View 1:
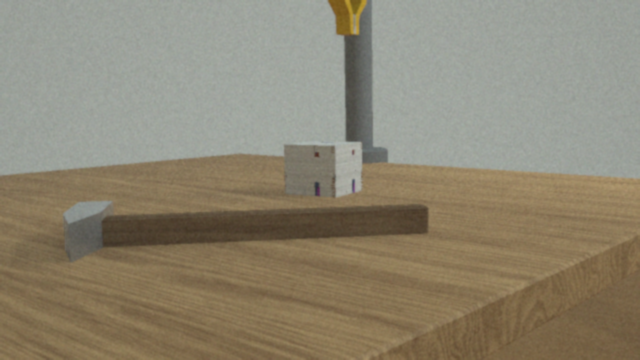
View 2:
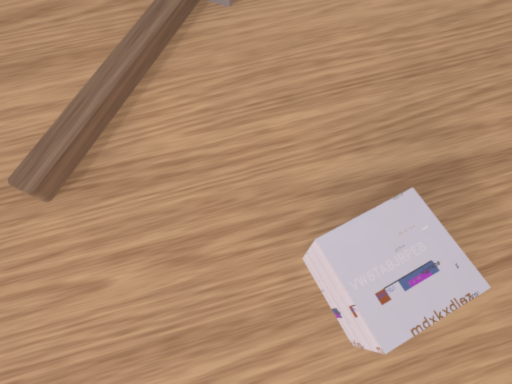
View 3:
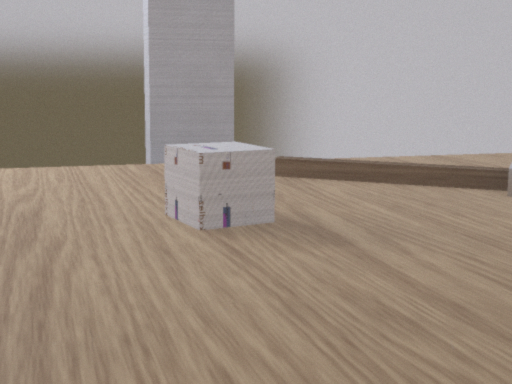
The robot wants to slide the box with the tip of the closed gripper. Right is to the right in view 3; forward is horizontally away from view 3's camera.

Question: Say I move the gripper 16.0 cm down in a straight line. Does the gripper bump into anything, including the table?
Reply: No
